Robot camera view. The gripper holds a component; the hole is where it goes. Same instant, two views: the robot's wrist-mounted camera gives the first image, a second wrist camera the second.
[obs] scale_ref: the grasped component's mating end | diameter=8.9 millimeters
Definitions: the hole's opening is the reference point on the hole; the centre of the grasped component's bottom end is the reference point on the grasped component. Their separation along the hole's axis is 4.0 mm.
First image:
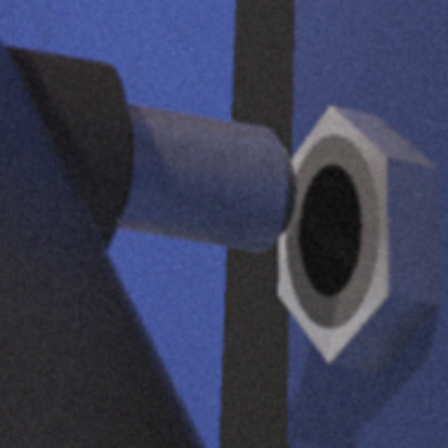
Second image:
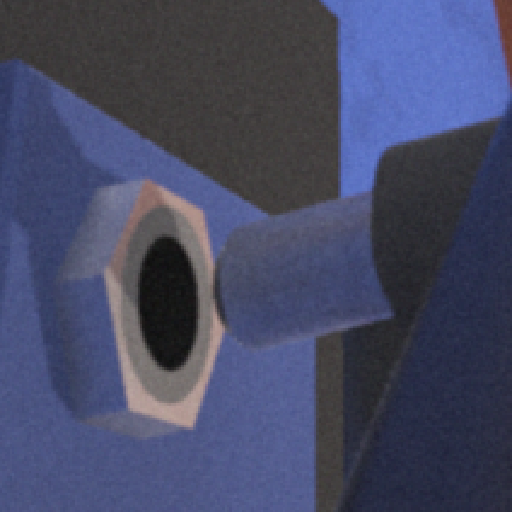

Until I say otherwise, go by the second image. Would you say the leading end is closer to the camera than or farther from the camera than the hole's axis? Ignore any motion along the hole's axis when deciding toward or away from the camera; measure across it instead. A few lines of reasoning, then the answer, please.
The second image: leading end at [232, 292], hole at [169, 302]
The first image: leading end at [277, 191], hole at [329, 229]
Let g be the gap along the axis, d the offset away from the second image's camera, and s the offset downward in the second image
s ≈ 0.2 mm
In the second image it looks 4.4 mm out along the axis: 0.89 g + 0.45 d = 4.4
In the first image it looks -1.8 mm across the axis (down is positive): -0.9 d - 0.43 s = -1.8
Solving: g = 4.0 mm, d = 1.9 mm
Final answer: Farther
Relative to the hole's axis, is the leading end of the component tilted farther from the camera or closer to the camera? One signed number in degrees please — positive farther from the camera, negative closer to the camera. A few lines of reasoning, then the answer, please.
Leading end at [232, 292]
10 mm back along its center line: [360, 258]
If it were straight, that would be at [362, 264]
The difference has a component of 1.3 px closer to the camera
At about 4.88 px/mm, that's 1.3 / 4.88 = 0.3 mm
Its rear end leans asin(0.3 / 10) = 2° that way, so its leading end points farther from the camera
Final answer: 2
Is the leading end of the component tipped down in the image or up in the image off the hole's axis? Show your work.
Leading end at [232, 292]
10 mm back along its center line: [360, 258]
If it were straight, that would be at [362, 264]
The difference has a component of 6.2 px up in the image
At about 14.4 px/mm, that's 6.2 / 14.4 = 0.4 mm
Its rear end leans asin(0.4 / 10) = 2° that way, so its leading end points down in the image
Final answer: Down
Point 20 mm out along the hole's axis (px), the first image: [72, 173]
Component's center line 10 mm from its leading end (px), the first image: [148, 169]
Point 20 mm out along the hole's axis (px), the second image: [432, 245]
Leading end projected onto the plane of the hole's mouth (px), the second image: [181, 303]
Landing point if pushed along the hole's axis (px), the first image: [327, 202]
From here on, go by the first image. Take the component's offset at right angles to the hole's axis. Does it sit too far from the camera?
Yes.
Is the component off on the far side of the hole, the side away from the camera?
Yes
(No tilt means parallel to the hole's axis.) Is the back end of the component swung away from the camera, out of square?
Yes
